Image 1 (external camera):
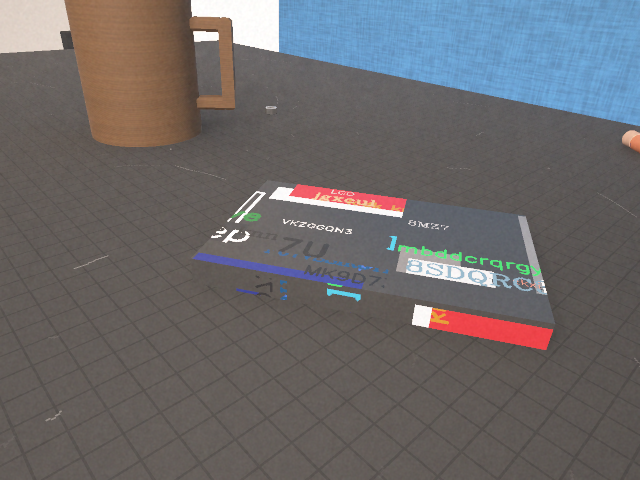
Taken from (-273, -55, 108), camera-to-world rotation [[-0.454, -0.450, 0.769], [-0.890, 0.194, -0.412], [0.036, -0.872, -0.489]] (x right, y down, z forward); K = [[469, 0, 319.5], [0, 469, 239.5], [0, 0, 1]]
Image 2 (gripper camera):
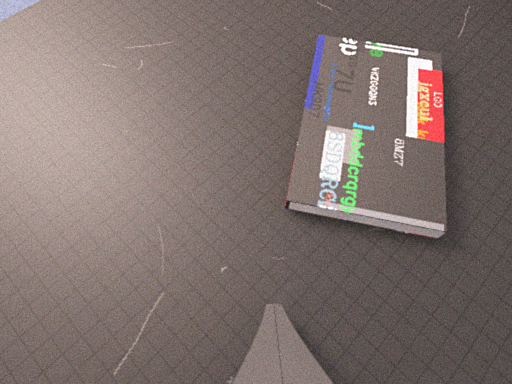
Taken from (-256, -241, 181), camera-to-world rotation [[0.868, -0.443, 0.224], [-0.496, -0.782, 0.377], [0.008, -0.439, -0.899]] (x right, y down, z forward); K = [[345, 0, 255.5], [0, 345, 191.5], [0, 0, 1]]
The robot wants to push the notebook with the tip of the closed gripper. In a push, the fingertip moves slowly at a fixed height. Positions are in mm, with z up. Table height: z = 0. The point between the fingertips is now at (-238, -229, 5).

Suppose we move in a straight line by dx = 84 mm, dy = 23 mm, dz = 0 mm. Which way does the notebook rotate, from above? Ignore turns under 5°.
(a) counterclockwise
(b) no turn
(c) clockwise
a
